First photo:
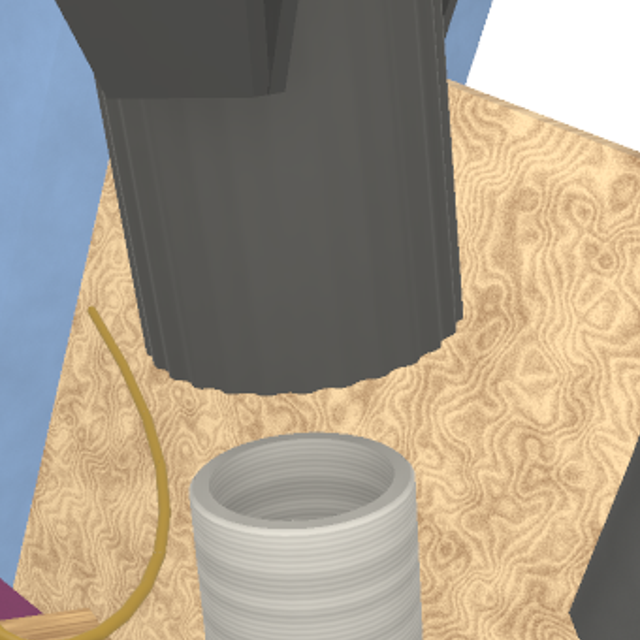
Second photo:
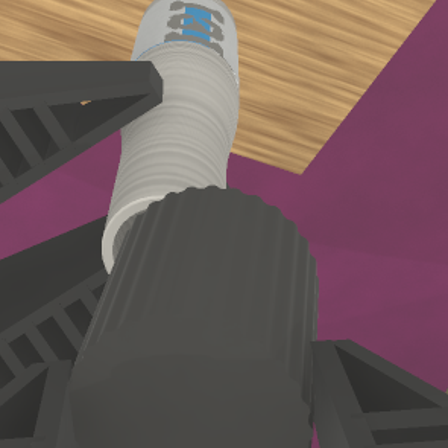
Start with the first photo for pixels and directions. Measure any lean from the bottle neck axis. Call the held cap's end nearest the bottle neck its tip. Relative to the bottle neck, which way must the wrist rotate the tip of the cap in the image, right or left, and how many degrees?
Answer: Left, 2.7 degrees

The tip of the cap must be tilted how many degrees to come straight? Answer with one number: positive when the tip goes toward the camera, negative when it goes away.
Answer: +5.5°

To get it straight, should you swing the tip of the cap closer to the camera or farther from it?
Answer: closer

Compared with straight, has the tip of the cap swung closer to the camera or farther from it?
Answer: farther

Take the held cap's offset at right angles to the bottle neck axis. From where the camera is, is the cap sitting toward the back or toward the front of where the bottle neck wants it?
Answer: back

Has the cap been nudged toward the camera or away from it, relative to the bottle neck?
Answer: Away from it

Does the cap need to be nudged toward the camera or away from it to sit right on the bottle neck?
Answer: Toward it

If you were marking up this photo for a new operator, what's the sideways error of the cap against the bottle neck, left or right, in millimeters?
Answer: Right, 1 mm
